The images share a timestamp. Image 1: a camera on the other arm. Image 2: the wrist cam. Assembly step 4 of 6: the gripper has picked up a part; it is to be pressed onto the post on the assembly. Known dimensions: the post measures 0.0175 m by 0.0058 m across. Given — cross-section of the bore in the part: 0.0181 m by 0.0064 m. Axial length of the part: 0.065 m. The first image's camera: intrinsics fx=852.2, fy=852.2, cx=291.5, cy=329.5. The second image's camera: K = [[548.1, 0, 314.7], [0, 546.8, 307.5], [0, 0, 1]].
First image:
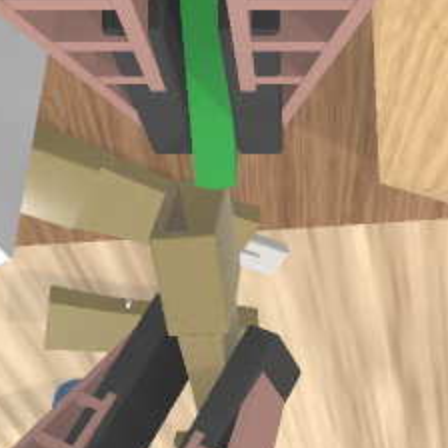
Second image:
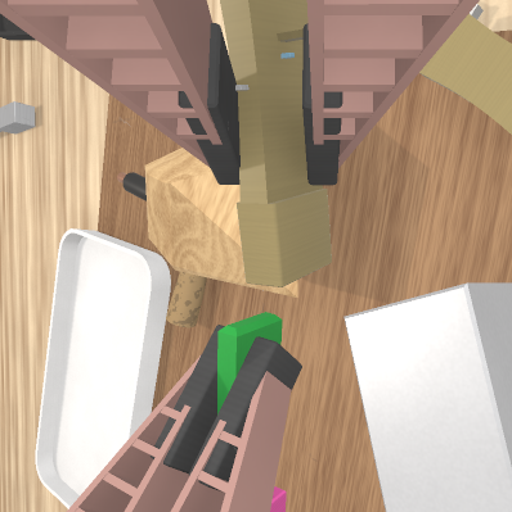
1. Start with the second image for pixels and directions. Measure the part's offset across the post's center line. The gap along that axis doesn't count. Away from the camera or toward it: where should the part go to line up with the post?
Toward it
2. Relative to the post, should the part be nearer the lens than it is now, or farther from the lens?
Nearer
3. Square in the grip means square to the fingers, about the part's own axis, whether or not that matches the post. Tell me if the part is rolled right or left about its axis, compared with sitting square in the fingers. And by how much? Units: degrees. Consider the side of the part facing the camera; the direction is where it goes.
left, 31°
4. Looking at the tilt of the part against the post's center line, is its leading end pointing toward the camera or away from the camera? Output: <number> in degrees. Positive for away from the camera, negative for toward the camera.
2
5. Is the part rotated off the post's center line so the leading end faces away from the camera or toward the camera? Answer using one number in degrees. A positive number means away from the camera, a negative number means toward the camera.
2
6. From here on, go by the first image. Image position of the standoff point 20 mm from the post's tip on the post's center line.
[226, 270]
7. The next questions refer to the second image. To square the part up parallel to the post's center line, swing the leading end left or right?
left
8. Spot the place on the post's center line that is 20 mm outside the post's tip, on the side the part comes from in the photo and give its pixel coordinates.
[253, 238]
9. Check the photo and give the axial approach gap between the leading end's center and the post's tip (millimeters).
11.7 mm
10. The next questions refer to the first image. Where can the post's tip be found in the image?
[220, 164]
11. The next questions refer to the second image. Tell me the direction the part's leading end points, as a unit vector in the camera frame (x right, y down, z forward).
[0.07, 0.94, 0.33]
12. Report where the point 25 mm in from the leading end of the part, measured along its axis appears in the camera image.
[281, 166]
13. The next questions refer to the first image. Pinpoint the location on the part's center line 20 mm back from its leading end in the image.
[207, 306]
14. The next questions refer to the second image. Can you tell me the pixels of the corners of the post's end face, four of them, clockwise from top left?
[226, 325], [265, 311], [274, 314], [236, 328]
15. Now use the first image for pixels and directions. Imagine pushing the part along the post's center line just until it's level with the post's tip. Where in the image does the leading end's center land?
[184, 142]
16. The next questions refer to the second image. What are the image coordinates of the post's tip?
[251, 319]
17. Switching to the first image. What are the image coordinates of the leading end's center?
[190, 205]
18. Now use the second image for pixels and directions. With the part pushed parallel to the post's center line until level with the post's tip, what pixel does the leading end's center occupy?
[288, 318]
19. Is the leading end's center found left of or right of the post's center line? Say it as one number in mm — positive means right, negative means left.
9.1
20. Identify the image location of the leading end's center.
[291, 272]
